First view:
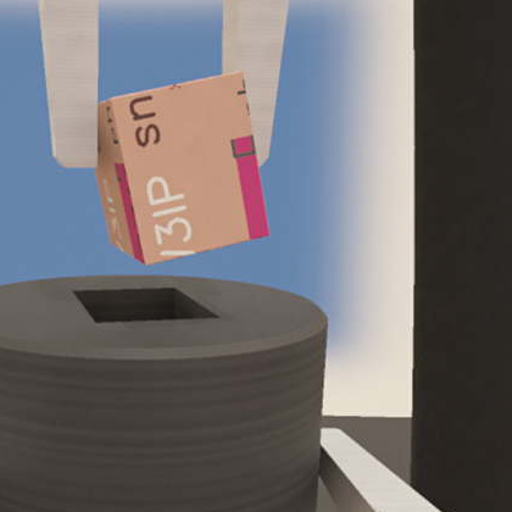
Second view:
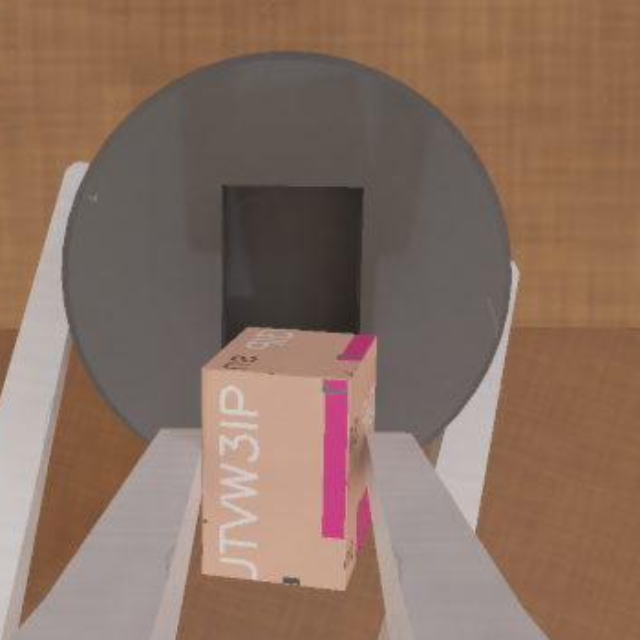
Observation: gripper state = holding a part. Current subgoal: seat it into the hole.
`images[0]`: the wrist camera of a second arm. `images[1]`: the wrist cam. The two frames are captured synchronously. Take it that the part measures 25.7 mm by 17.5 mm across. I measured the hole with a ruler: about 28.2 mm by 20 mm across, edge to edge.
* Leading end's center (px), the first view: x=182, y=240
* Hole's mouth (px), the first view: x=139, y=303
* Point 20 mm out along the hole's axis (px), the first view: x=140, y=185
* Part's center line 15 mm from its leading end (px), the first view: x=163, y=139
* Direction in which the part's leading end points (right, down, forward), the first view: [0.20, 0.95, 0.24]
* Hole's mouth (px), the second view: x=291, y=283
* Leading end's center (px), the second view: x=309, y=423
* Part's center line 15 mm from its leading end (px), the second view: x=285, y=460
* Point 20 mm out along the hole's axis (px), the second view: x=291, y=315
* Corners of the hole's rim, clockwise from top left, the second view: x=222, y=185, x=363, y=187, x=358, y=379, x=221, y=377
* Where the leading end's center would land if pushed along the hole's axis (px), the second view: x=308, y=395
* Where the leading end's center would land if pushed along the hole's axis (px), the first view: x=181, y=323
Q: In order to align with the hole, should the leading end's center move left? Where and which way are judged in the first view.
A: Yes
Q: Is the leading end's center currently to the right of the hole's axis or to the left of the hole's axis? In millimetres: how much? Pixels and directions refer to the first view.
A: 6.7 mm right
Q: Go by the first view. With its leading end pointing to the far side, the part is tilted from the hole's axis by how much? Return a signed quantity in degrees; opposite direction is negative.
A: 3
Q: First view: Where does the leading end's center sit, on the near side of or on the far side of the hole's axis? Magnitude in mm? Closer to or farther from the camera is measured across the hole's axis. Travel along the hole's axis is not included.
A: 15.5 mm to the near side
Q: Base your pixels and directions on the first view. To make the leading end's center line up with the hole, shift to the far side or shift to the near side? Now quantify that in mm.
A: 15.5 mm to the far side
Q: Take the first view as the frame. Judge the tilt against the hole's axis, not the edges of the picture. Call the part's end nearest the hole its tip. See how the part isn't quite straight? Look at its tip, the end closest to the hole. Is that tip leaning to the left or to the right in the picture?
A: Right
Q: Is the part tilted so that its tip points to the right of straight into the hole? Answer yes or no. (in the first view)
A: yes
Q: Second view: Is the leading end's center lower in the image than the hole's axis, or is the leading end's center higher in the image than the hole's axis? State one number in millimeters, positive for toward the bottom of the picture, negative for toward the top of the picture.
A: 16.7
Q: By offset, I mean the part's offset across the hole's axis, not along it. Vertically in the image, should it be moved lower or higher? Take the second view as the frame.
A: Higher
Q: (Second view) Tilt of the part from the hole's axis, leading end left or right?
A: Right
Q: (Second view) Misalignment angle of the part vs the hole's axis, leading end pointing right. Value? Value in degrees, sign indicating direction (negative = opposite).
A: 12
